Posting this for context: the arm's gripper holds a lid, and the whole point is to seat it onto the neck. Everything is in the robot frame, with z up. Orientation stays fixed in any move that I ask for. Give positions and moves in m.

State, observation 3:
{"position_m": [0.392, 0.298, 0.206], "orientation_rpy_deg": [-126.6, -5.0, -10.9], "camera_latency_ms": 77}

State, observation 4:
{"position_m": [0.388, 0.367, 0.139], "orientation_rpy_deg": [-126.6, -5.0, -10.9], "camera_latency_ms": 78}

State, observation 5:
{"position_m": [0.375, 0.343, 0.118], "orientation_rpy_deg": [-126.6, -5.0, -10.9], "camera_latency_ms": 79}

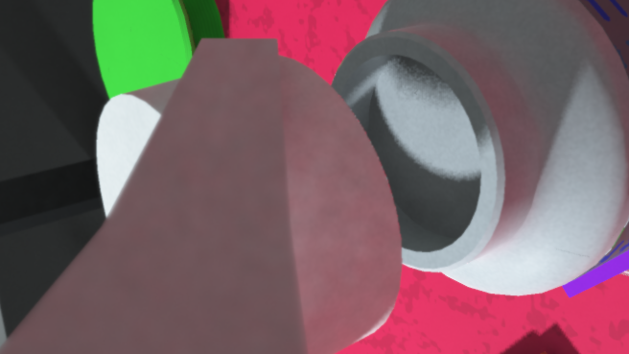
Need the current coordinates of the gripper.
[0.375, 0.343, 0.118]
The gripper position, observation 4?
[0.388, 0.367, 0.139]
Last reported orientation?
[-126.6, -5.0, -10.9]
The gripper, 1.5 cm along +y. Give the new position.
[0.375, 0.358, 0.118]
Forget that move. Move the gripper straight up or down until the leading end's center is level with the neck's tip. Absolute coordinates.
[0.375, 0.343, 0.099]
